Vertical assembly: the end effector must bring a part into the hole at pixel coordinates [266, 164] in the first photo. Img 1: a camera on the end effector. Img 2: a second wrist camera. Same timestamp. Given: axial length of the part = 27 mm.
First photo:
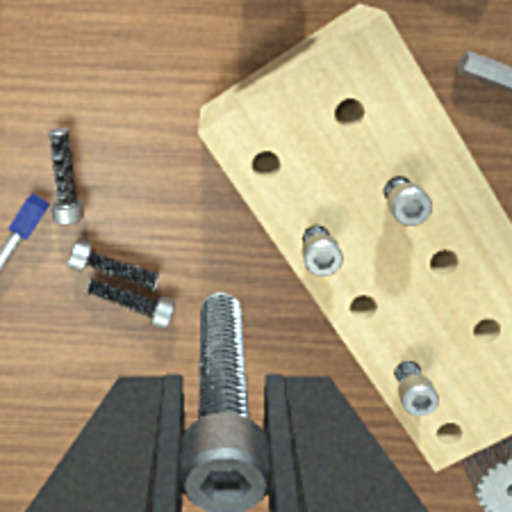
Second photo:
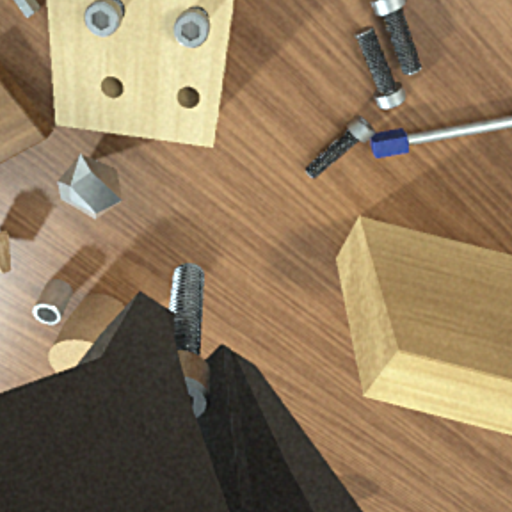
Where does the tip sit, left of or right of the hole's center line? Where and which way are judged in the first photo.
left
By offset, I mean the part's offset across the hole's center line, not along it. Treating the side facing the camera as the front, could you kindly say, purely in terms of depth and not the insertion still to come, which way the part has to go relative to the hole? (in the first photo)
Toward the back
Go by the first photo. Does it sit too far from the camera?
No.
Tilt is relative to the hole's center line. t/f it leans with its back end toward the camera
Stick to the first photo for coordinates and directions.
false
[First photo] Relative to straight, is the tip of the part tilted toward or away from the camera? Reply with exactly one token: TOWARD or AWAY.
TOWARD
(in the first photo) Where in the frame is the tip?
(220, 308)
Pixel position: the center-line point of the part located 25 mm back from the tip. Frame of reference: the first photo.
(225, 466)
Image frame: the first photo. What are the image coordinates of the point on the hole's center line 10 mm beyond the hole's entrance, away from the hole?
(269, 179)
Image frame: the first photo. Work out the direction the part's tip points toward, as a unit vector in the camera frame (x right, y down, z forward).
[0.02, -0.37, 0.93]
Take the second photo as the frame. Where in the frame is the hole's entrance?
(188, 97)
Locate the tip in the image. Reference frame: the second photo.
(189, 274)
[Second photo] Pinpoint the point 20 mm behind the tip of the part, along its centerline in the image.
(181, 359)
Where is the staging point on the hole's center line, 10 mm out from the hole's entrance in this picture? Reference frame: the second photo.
(183, 111)
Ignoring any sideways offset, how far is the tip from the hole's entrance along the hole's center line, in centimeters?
6.51 cm
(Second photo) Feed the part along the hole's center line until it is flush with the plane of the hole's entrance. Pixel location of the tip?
(215, 122)
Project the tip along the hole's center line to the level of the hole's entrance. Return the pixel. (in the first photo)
(219, 161)
